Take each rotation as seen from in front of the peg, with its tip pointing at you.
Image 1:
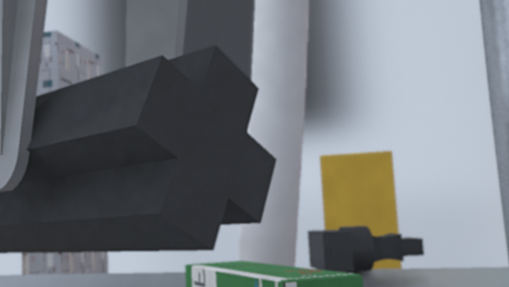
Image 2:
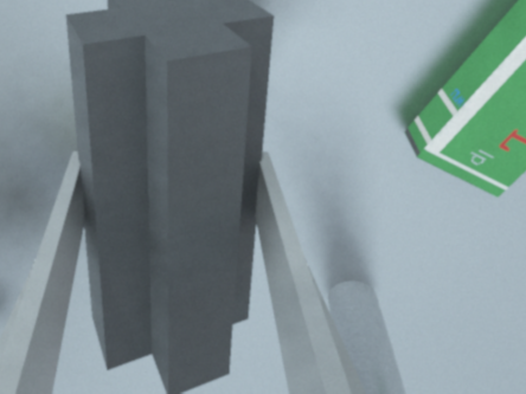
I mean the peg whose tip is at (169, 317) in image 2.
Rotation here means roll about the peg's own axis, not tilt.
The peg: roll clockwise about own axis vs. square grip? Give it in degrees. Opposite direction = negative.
21

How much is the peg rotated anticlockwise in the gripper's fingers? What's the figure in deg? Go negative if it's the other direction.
-21
